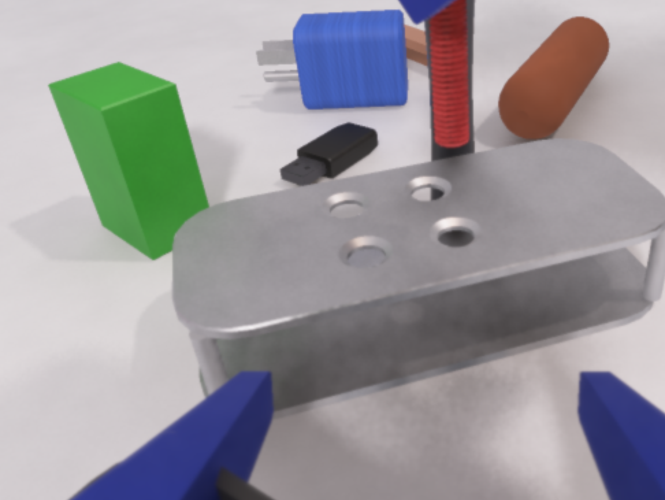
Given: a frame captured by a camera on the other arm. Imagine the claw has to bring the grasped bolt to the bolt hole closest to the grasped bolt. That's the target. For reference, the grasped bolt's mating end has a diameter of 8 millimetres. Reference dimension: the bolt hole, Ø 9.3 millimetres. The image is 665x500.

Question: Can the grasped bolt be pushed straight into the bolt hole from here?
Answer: Yes. It's lined up and straight, so guide it straight in.
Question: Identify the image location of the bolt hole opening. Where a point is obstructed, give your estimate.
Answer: (455, 231)
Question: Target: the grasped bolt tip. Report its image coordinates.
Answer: (451, 139)
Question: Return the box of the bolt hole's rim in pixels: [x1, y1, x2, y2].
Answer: [437, 221, 474, 242]
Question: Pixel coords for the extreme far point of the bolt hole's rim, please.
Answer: (455, 221)
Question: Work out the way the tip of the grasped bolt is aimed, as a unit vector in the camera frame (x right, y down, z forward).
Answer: [0.05, 0.83, 0.56]
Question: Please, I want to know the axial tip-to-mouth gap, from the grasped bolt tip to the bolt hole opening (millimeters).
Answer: 25.2
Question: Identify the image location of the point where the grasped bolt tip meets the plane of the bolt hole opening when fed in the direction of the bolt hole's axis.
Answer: (454, 232)
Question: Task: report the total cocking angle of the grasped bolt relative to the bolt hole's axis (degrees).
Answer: 0
